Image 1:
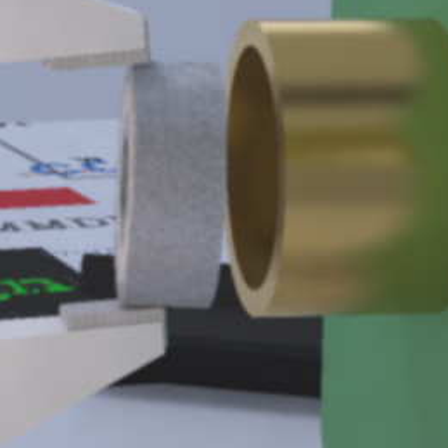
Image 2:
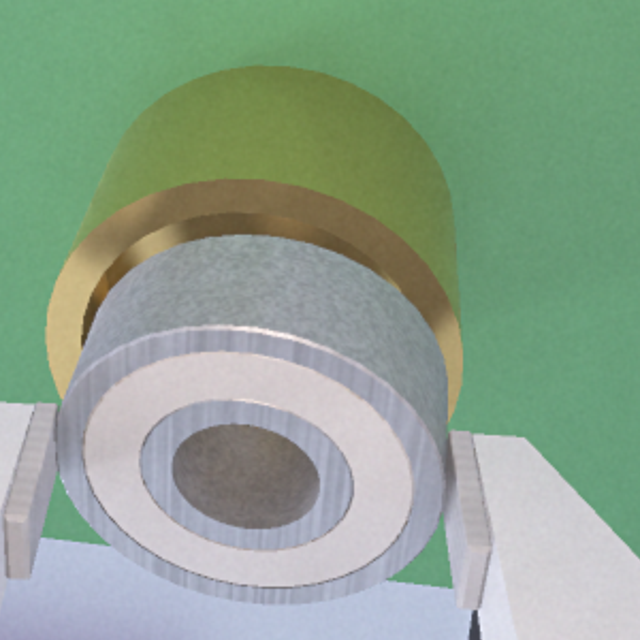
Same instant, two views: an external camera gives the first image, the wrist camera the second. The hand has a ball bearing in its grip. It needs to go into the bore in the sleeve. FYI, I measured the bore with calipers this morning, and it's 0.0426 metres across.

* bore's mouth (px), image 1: (250, 167)
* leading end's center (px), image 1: (211, 185)
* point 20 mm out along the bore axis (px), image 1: (136, 169)
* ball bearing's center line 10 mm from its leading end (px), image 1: (152, 182)
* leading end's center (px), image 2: (265, 379)
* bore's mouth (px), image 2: (251, 360)
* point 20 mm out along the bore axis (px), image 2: (230, 475)
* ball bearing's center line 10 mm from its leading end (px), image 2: (252, 443)
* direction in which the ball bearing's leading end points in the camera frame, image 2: [0.15, -0.53, 0.83]
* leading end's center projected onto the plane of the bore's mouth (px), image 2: (271, 340)
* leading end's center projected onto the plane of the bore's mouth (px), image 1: (255, 184)
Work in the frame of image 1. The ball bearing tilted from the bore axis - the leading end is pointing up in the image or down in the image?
down
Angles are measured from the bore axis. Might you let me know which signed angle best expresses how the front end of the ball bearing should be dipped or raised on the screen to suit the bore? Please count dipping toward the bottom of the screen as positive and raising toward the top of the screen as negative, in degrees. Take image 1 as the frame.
-3°
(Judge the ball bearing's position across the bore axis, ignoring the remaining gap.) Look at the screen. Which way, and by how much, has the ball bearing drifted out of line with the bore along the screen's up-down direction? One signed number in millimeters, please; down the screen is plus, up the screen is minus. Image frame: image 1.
+2.9 mm
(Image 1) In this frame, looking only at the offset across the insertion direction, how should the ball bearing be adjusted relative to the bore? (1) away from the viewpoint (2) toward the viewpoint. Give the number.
1
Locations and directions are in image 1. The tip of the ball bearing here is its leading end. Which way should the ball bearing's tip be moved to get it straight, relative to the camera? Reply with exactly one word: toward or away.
away
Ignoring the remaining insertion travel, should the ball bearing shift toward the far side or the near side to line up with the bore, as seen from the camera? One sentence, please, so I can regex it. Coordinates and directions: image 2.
It should shift toward the far side.
